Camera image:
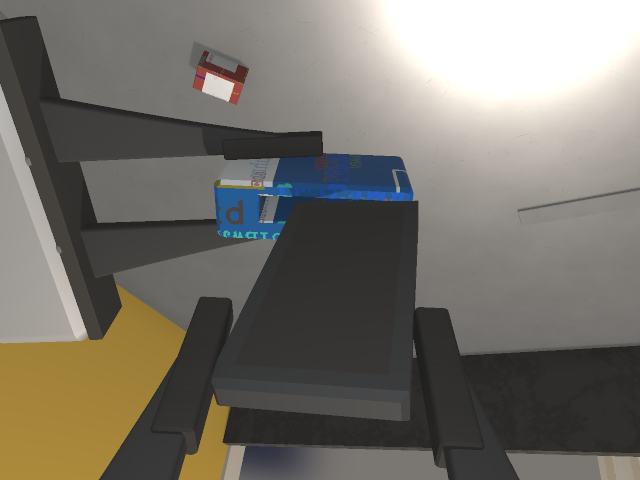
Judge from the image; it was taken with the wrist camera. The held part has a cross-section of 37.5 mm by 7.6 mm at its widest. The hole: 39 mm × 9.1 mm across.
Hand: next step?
Tilt the held part's back end 9° right and 3° toward the camera, pivoting on its leading end. Twist it 8° clockwise, as seen from its back end. Shift the held part 12 mm left and 3 mm away from the camera. Then guide it straight in.

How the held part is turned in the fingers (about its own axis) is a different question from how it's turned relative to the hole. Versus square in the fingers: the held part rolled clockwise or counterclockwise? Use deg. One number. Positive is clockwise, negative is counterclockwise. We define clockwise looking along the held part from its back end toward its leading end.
-8

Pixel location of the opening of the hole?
(318, 211)

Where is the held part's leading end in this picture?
(356, 210)

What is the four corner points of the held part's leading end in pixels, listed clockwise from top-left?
(301, 203), (413, 202), (413, 216), (303, 216)

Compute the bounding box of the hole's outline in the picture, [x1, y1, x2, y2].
[258, 195, 380, 226]

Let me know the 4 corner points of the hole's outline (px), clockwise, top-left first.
(258, 195), (380, 201), (377, 226), (259, 221)

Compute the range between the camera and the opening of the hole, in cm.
16.1 cm

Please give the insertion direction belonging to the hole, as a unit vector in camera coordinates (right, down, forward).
[0.03, -0.48, 0.88]

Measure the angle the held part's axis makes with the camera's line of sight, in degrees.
29°

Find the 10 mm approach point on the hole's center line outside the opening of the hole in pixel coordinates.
(317, 225)

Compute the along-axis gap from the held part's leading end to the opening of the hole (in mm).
6 mm

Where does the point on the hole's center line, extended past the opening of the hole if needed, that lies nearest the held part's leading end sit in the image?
(318, 219)

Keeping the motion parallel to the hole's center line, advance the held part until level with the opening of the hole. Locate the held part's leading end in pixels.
(356, 202)

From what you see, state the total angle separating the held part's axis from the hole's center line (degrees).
9°
